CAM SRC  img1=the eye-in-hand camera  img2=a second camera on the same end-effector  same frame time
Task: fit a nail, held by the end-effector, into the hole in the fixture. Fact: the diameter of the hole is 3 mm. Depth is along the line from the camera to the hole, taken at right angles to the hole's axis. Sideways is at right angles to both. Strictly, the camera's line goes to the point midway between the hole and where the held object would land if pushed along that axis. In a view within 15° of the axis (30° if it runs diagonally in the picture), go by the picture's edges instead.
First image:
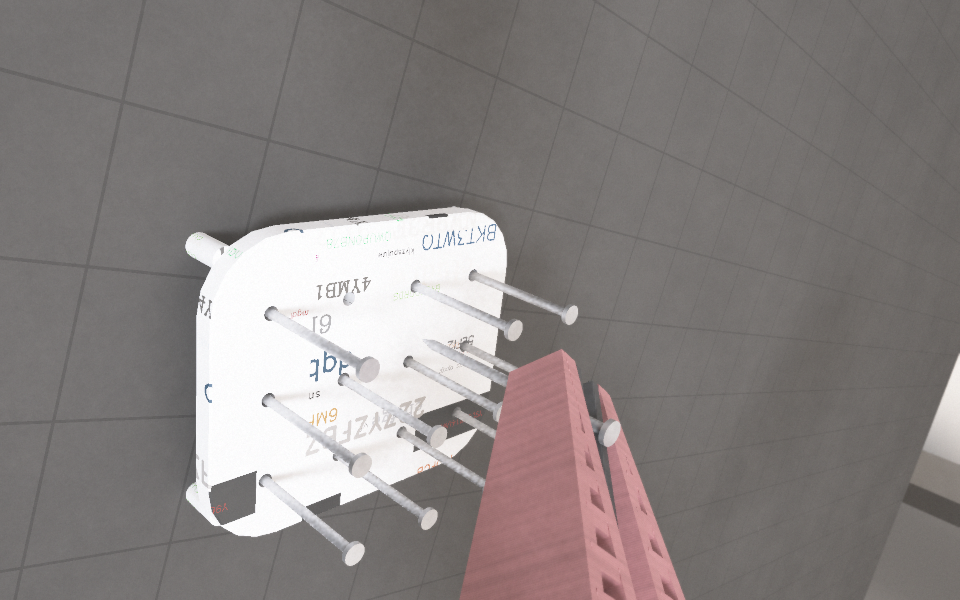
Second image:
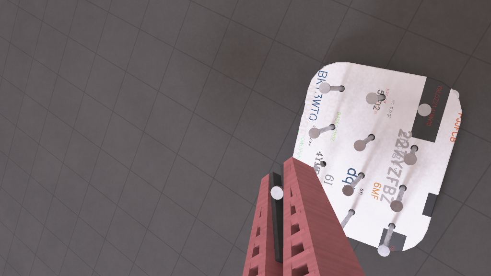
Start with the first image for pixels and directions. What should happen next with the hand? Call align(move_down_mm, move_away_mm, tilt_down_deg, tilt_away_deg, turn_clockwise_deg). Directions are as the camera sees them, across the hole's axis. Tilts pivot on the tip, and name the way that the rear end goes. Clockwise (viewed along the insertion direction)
align(-0.6, -3.8, 0, 1, 0)
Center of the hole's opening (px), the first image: (349, 298)
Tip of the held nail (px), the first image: (422, 339)
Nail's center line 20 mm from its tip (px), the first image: (497, 377)
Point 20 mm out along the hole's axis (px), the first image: (414, 331)
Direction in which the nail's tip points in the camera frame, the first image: [-0.70, -0.29, 0.65]
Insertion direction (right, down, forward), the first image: [-0.71, -0.31, 0.63]
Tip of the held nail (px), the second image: (318, 166)
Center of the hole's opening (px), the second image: (323, 164)
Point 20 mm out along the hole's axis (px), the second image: (310, 172)
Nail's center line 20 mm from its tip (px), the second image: (302, 176)
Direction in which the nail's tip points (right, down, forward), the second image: [0.45, -0.11, 0.88]
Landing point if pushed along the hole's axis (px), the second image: (329, 159)
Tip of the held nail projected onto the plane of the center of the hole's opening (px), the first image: (360, 307)
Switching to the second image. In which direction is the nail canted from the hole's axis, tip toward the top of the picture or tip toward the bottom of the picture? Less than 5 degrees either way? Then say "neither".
neither
